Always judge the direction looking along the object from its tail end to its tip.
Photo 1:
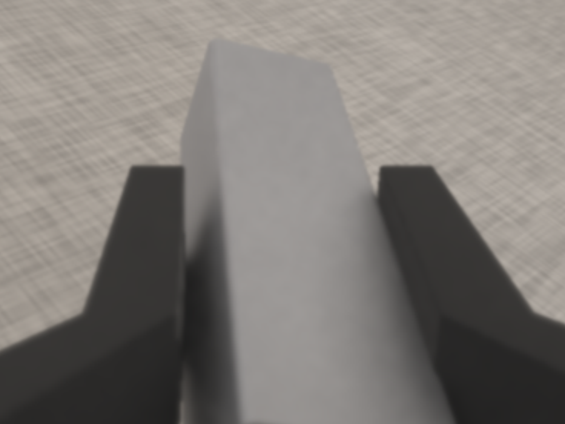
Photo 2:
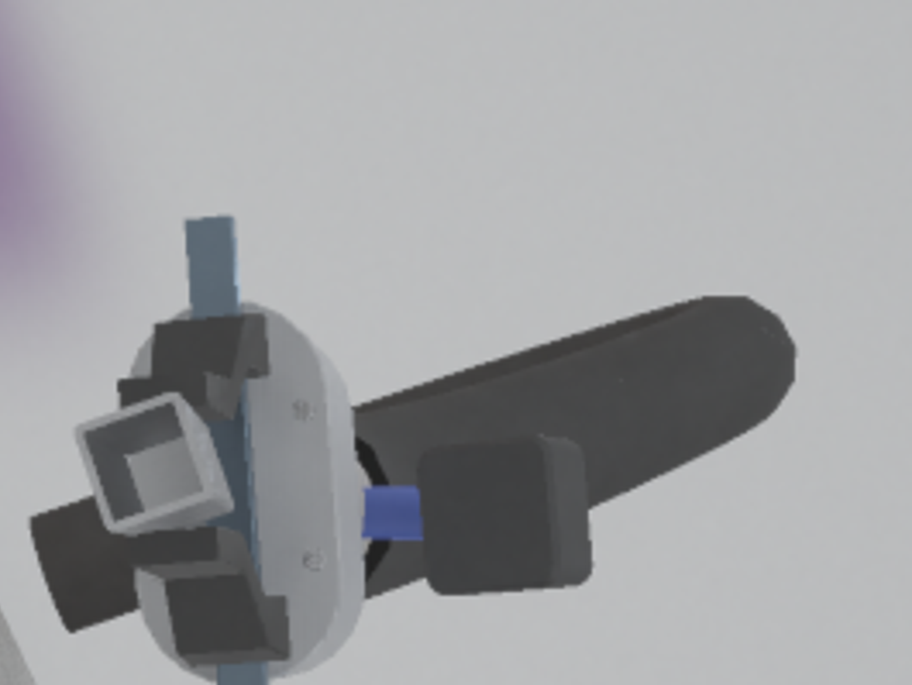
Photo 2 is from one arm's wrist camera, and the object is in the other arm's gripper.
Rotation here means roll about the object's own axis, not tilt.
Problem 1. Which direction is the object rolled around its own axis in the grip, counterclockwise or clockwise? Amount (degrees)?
clockwise, 15°
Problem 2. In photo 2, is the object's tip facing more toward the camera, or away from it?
toward
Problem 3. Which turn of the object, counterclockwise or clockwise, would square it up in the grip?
counterclockwise
